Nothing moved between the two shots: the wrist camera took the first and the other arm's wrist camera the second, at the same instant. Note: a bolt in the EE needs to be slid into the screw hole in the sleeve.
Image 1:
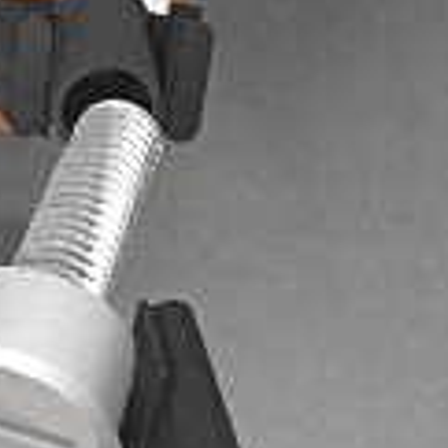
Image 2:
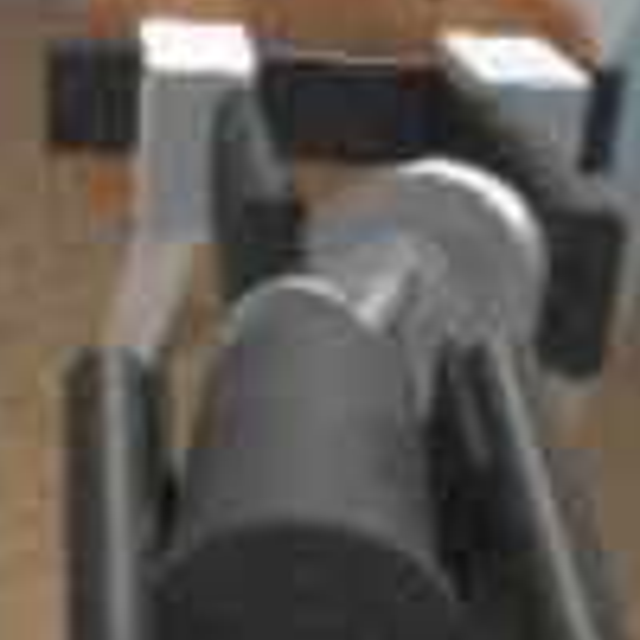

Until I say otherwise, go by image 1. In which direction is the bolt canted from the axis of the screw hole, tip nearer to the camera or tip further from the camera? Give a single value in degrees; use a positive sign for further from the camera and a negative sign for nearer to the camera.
-9

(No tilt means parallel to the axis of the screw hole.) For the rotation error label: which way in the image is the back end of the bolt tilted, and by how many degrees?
Left, 18°

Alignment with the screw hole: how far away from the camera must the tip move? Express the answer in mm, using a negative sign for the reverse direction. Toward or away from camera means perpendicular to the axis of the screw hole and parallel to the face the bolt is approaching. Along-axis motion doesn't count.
0.2
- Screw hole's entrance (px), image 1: (105, 111)
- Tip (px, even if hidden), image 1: (119, 136)
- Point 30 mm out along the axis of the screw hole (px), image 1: (114, 192)
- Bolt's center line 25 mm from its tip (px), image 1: (81, 229)
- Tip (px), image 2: (294, 361)
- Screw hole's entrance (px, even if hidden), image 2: (308, 418)
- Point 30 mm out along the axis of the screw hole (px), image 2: (316, 293)
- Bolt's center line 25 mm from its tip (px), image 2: (357, 323)
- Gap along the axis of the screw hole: 10.8 mm
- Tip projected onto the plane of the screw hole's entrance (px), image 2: (290, 410)
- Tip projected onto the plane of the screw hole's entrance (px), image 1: (115, 109)

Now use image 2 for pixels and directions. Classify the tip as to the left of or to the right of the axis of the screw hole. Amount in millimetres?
1.7 mm left

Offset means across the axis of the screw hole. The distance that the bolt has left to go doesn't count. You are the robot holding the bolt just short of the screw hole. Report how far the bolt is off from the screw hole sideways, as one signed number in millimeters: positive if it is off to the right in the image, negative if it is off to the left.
-1.7 mm

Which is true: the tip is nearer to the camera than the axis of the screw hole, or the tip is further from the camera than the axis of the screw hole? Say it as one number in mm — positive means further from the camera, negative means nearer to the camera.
-0.7

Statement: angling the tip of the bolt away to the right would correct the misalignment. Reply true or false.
true
